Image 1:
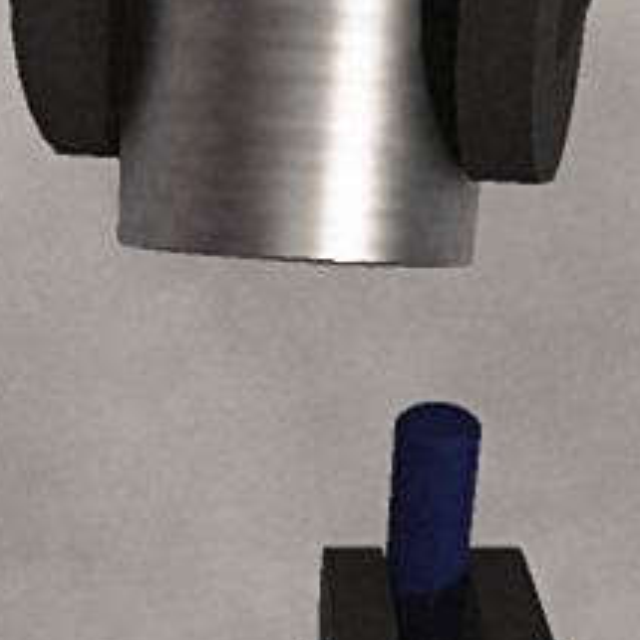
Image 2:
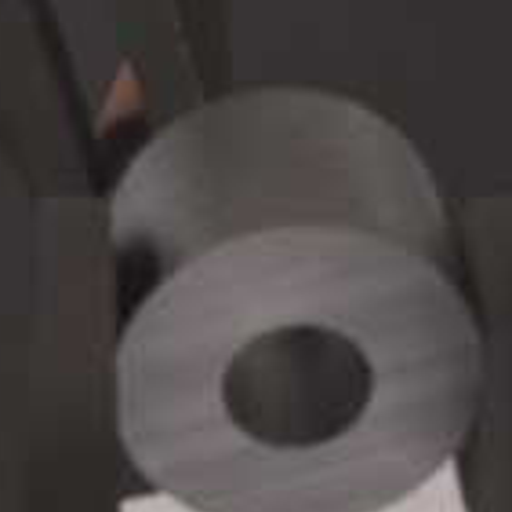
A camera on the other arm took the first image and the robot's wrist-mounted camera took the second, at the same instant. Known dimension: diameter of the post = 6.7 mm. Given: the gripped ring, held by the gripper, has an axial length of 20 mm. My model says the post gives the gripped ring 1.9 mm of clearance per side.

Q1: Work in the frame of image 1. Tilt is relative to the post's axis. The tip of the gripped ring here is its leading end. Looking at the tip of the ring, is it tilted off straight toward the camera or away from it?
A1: Toward

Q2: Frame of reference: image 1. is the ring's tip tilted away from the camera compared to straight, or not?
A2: no
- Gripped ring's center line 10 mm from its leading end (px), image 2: [284, 308]
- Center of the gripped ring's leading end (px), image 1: [294, 254]
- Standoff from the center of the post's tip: 0.0131 m
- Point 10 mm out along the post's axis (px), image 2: [131, 263]
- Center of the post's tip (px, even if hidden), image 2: [135, 241]
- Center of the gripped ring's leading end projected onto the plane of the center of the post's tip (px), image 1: [290, 413]
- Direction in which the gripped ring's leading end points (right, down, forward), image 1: [-0.06, 0.96, 0.28]
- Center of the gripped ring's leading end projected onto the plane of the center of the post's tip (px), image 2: [267, 210]
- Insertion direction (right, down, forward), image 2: [0.04, -0.22, 0.97]
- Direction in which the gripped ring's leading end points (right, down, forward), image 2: [-0.02, -0.56, 0.83]
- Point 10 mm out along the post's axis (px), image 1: [448, 299]
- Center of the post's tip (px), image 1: [438, 419]
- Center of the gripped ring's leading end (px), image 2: [272, 237]
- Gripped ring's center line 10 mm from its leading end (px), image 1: [303, 109]
